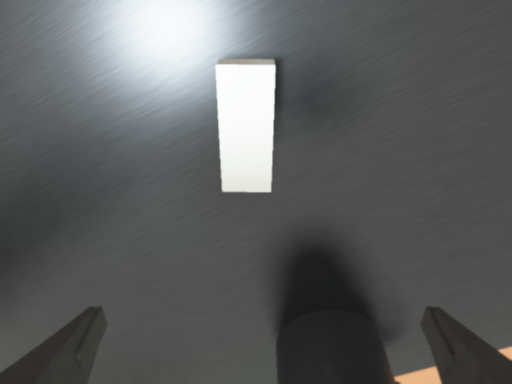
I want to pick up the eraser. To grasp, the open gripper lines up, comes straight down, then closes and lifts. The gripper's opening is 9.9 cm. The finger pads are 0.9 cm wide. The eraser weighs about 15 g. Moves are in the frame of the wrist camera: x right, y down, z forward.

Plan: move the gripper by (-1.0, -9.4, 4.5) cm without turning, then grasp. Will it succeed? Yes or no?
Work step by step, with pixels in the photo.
Open fingertips: (126, 66) and (352, 63)
Their height above the table: 0.2 cm
Way in: clear.
The fingers overlap it by 1.1 cm from their tips.
Width at the pads: 2.3 cm
Once gripped, the pads press on it head-on.
Weight: about 15 g
Center of mass: (246, 129), 2.9 cm horizontally from the middle of where it's gripped
The pads can hold that.
Answer: Yes
